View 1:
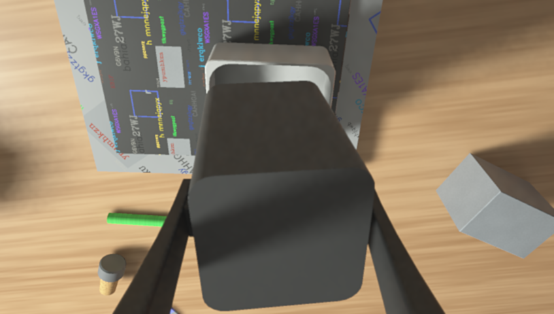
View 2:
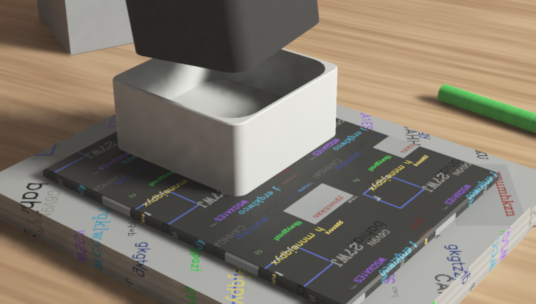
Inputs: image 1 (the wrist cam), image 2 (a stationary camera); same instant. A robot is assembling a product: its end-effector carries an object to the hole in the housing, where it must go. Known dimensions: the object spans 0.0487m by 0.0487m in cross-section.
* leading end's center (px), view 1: (264,135)
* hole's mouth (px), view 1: (268,121)
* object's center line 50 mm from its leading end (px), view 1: (275,200)
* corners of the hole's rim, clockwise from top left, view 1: (207,62), (333,67), (320,170), (213,167)
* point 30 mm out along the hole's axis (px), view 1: (268,154)
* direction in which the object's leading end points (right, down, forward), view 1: [-0.10, -0.48, 0.87]
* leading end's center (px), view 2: (228,35)
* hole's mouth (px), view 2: (225,72)
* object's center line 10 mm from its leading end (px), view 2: (223,7)
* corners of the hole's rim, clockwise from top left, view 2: (112,78), (217,29), (336,66), (236,124)
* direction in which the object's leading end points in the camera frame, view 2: [0.12, 0.87, 0.48]
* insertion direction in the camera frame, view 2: [0.00, 0.87, 0.49]
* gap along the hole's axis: 0.0143 m
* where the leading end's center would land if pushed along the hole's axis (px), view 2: (229,73)
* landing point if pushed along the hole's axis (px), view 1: (265,120)
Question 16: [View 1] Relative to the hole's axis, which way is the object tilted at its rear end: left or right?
right
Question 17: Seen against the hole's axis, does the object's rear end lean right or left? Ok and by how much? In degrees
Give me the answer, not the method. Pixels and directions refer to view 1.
right, 5.2 deg
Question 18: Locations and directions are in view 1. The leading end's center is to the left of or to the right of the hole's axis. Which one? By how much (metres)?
left, 0.0017 m
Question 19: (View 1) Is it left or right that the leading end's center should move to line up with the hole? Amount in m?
right, 0.0017 m
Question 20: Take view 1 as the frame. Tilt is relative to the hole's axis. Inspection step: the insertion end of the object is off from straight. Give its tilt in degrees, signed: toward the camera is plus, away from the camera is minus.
-4.1°
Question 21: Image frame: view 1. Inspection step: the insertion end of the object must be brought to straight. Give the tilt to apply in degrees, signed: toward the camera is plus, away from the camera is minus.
4.1°
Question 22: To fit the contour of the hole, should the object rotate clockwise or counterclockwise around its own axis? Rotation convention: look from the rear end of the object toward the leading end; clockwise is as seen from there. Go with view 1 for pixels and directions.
clockwise
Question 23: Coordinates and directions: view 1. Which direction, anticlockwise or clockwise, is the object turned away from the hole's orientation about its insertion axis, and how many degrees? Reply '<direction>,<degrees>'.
anticlockwise,2.8
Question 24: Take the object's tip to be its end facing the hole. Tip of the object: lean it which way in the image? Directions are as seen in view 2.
Left
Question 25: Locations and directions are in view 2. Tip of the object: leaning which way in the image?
Right
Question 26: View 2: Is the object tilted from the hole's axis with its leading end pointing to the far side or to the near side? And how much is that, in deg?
near side, 0.4 deg
